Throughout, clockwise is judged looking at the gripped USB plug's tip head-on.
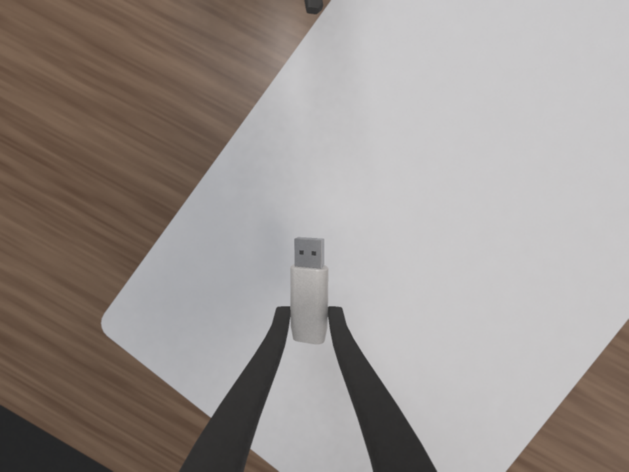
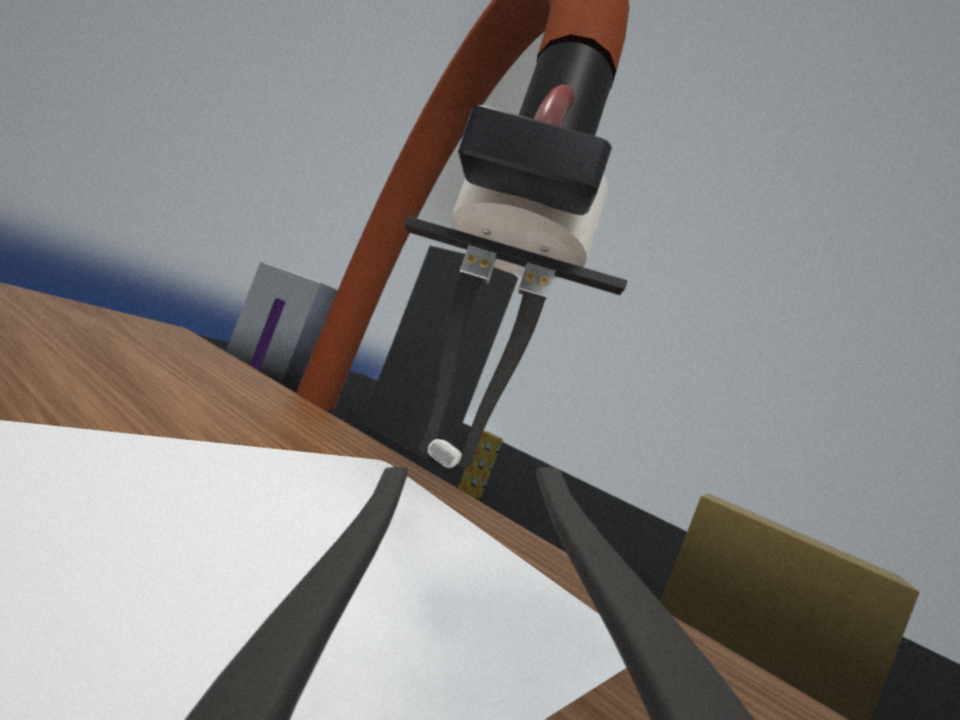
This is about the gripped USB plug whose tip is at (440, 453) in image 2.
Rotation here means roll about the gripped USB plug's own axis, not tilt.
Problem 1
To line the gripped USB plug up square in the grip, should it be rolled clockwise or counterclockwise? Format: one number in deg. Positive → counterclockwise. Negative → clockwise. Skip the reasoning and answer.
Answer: 18

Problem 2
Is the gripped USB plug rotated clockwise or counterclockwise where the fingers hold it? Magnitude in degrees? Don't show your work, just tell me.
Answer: Clockwise, 18 deg
